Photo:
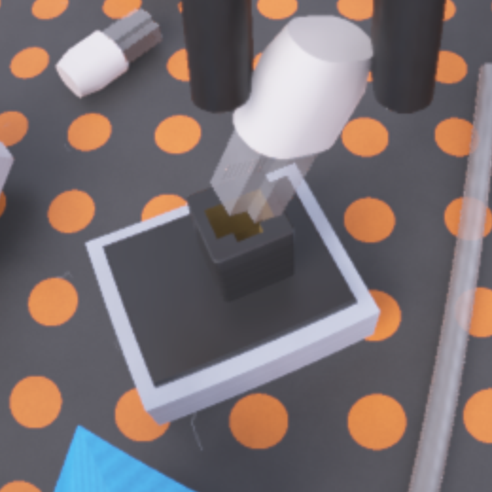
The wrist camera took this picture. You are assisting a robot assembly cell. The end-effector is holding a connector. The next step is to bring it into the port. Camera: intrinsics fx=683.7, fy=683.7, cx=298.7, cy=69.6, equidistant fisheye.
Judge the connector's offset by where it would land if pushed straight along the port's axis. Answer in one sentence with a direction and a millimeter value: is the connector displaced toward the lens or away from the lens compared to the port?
It is displaced 9.9 mm toward the lens.
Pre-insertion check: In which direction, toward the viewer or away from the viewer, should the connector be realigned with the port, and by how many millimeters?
Away from the viewer, 9.9 mm
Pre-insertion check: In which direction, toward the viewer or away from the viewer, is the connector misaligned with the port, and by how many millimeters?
Toward the viewer, 9.9 mm
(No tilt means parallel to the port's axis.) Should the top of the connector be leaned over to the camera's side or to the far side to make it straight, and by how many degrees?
To the camera's side, 8 degrees.
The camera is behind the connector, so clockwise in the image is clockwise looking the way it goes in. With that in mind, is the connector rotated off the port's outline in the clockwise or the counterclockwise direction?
It's rotated off in the counterclockwise direction.
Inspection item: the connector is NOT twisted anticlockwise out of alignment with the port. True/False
False
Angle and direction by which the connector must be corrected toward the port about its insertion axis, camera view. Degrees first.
5° clockwise
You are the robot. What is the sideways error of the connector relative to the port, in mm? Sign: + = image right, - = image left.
+2.4 mm
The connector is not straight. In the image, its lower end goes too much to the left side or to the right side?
left
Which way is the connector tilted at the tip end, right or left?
Left
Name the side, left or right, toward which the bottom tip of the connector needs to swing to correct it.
right
